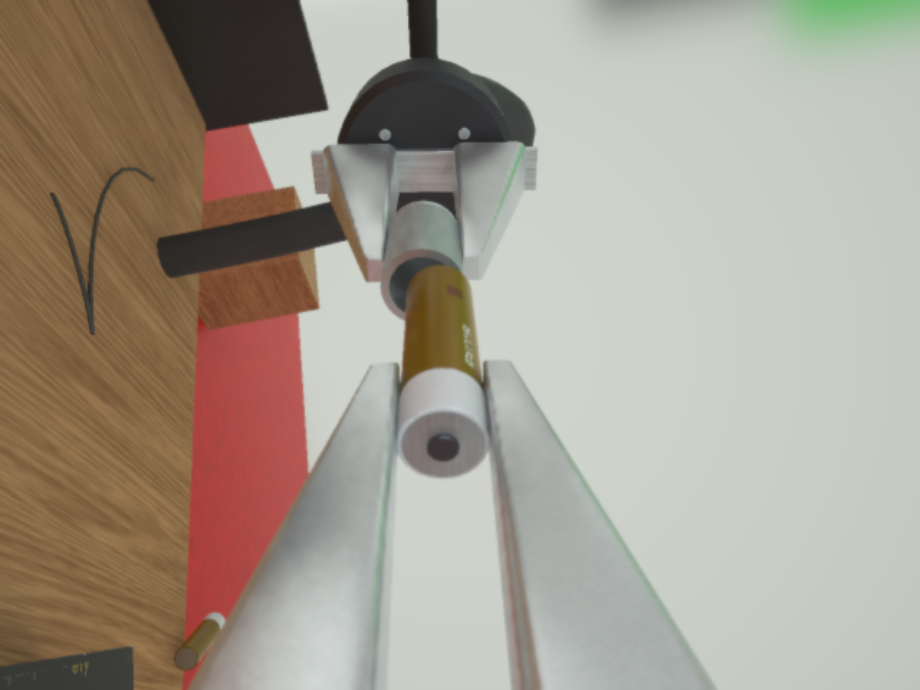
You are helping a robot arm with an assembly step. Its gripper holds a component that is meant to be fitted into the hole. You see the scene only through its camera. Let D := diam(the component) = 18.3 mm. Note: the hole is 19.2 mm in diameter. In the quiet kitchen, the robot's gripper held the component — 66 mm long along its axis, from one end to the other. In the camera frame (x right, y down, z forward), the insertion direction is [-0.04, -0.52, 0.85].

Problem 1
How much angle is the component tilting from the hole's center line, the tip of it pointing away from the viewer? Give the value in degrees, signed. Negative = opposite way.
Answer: 0
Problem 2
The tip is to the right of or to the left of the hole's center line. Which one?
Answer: right
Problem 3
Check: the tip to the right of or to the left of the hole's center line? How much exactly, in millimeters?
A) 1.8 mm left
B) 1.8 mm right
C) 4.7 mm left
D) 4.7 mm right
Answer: D
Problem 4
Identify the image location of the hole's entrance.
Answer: [422, 288]
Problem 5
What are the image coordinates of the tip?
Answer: [439, 294]
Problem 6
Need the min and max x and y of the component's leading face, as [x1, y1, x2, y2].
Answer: [407, 264, 471, 322]
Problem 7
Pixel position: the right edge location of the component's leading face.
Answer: [471, 294]
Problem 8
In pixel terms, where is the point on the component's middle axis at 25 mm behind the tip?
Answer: [440, 340]
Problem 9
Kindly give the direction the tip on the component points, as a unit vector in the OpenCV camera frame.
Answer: [-0.04, -0.52, 0.85]
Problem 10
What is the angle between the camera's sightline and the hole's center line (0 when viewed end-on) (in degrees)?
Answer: 26°
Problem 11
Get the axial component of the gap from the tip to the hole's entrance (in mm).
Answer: 3.8 mm
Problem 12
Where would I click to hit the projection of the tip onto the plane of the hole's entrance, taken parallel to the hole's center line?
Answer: [439, 288]
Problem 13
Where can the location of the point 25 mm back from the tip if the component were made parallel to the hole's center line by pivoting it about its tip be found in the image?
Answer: [440, 340]
